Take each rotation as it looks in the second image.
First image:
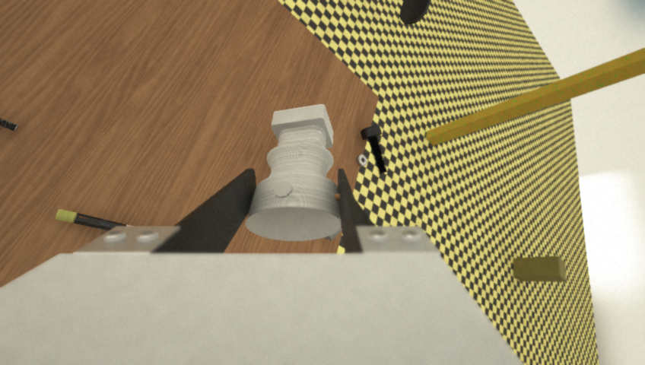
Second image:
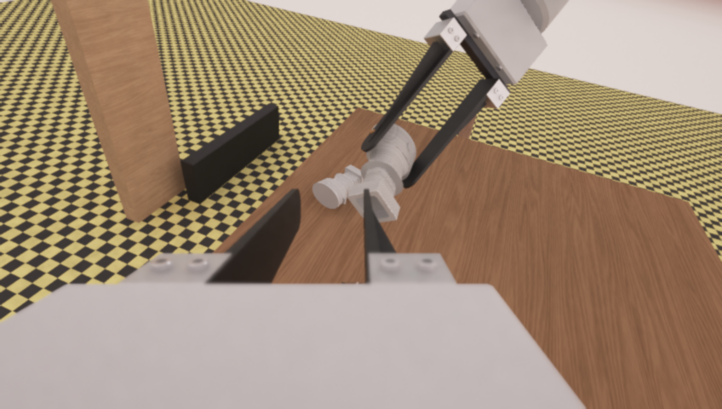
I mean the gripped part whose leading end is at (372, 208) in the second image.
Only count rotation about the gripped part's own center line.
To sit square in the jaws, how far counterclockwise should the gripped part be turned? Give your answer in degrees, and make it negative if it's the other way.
14
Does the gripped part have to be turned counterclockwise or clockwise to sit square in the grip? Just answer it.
counterclockwise
